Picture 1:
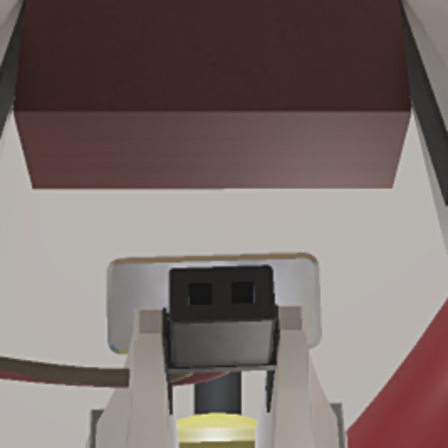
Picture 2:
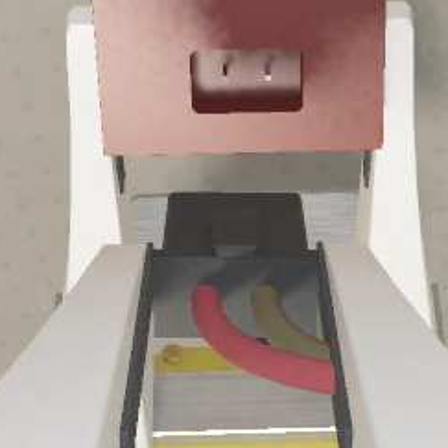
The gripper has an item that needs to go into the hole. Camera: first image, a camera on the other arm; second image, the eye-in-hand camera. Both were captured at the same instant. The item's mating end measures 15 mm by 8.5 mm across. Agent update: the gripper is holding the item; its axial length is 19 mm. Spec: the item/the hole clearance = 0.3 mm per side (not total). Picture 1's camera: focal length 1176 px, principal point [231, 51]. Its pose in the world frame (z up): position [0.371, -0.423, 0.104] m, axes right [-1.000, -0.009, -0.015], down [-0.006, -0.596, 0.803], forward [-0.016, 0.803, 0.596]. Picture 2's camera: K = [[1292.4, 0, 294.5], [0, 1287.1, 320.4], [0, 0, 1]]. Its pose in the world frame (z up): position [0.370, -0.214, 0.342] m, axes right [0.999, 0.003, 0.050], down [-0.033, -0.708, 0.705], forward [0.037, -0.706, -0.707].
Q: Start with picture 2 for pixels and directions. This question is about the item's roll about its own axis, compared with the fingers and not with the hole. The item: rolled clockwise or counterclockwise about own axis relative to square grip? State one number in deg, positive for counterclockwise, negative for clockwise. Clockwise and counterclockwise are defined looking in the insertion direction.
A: -1
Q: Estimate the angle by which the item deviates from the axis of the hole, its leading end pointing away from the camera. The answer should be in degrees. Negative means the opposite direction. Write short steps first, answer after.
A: If it were straight, the item would be seen about 23° from end-on
It's seen about 23° from end-on
Its back end leans 23 - 23 = 0°
So: 0
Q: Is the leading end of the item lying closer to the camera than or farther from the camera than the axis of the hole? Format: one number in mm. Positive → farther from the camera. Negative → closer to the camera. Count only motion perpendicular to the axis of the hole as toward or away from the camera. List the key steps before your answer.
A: Picture 2: leading end at [234, 226], hole at [246, 81]
Picture 1: leading end at [221, 293], hole at [206, 109]
Let g be the gap along the axis, d the offset away from picture 2's camera, and s the offset to the right in picture 2
s ≈ -1.9 mm
In picture 2 it looks 16.2 mm out along the axis: 0.28 g + 0.96 d + 0.02 s = 16.2
In picture 1 it looks 25.9 mm out along the axis: 0.54 g + 0.84 d = 25.9
Solving: g = 39.6 mm, d = 5.4 mm
So: 5.4
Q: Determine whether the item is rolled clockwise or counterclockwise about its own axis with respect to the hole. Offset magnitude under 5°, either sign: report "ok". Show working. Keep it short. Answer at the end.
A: Across its leading end, its midline runs from [168, 226] to [300, 226]
Matched to the hole, that would run from [168, 228] to [300, 224]
So it's rolled about 2° clockwise
So: ok
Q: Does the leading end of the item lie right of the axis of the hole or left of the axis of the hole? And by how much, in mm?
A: Left, 1.9 mm
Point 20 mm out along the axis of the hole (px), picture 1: [207, 192]
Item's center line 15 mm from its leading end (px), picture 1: [221, 333]
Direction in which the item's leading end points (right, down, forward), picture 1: [0.01, -0.58, -0.82]
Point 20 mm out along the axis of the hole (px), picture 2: [248, 126]
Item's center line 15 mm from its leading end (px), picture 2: [235, 282]
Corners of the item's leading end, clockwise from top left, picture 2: [167, 190], [301, 191], [299, 260], [169, 260]
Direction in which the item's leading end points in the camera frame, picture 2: [-0.04, -0.45, 0.89]
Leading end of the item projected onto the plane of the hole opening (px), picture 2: [234, 118]
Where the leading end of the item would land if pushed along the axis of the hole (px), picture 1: [223, 148]
